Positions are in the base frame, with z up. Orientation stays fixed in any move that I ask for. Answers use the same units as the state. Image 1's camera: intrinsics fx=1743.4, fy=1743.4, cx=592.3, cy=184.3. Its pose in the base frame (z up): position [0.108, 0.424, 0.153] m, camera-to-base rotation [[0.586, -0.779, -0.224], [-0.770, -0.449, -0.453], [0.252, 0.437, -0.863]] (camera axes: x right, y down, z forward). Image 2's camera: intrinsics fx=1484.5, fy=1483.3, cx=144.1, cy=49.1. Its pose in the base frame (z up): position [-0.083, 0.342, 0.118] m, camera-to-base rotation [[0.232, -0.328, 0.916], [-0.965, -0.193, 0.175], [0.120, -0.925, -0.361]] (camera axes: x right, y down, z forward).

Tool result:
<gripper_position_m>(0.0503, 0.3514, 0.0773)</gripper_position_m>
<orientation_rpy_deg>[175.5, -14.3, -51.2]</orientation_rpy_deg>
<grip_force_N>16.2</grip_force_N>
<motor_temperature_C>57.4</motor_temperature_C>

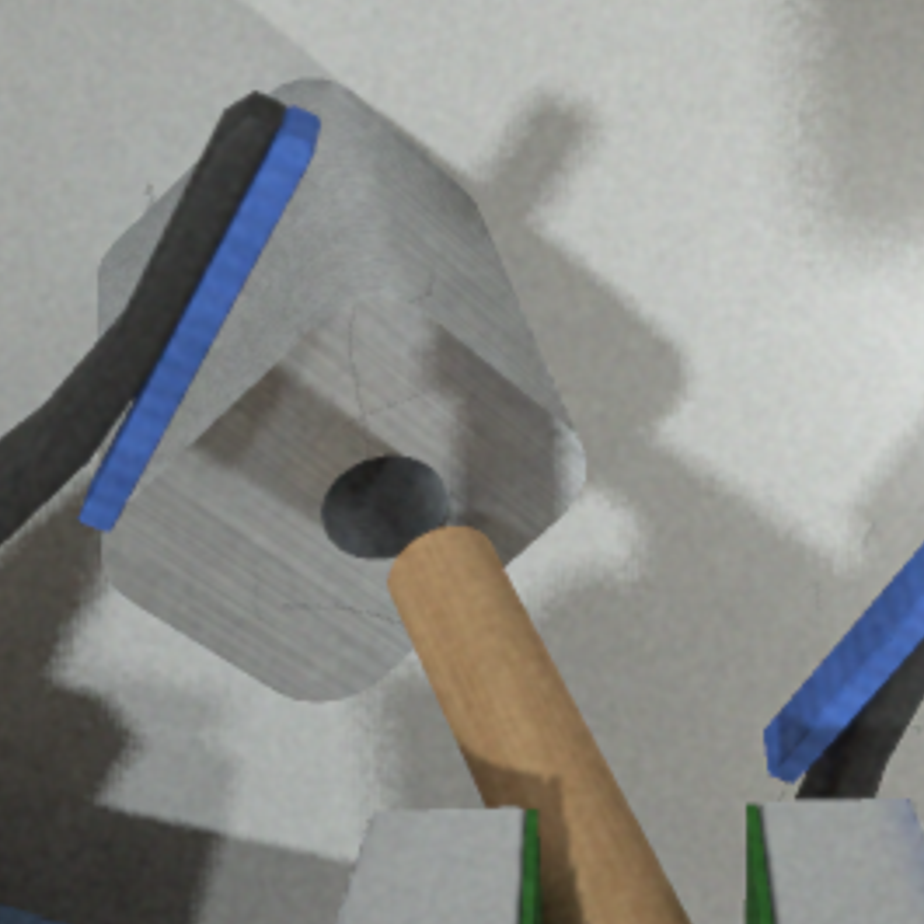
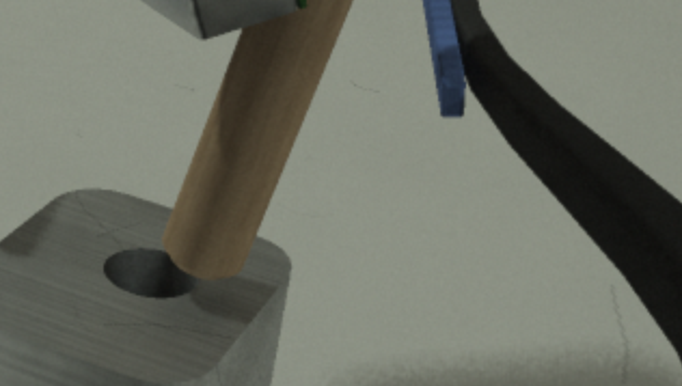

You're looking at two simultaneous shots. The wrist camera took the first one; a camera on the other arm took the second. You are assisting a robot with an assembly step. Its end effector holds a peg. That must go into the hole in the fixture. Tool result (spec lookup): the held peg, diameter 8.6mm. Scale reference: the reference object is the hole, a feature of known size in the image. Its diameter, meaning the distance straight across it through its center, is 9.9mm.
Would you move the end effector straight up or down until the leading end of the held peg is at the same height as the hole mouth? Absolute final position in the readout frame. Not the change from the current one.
(0.0503, 0.3514, 0.0745)
